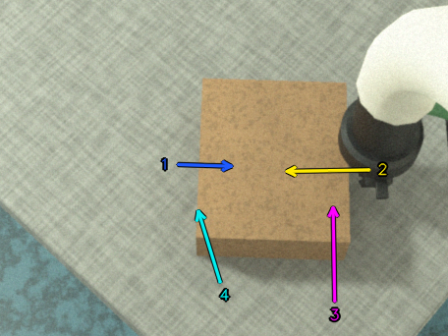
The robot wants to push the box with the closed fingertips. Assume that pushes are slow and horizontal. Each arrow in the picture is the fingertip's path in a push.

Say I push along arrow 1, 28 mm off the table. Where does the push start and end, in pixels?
From (178, 164) to (230, 166)

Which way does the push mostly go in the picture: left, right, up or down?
right

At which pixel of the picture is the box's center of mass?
(272, 168)

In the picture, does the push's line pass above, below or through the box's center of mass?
Through it

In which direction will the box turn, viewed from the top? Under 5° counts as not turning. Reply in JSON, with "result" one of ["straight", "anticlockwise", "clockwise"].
{"result": "straight"}
